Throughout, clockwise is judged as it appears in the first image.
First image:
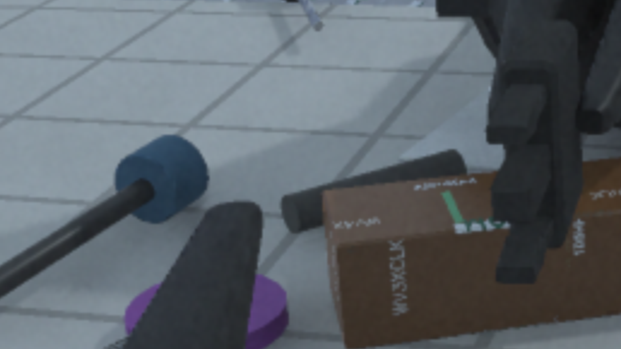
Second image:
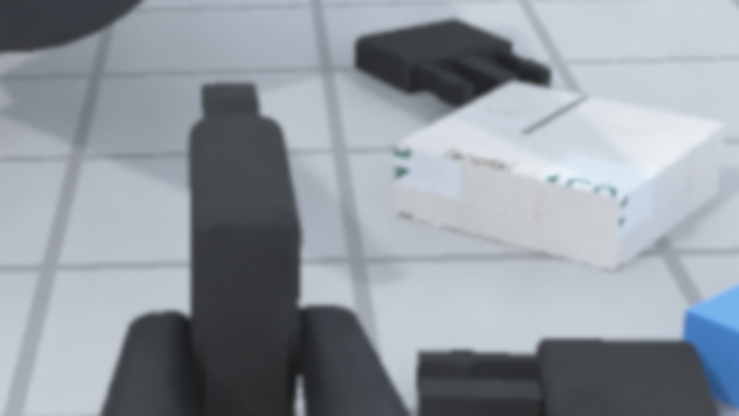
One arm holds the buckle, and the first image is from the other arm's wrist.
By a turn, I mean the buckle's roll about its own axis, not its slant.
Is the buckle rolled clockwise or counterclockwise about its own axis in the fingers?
Counterclockwise
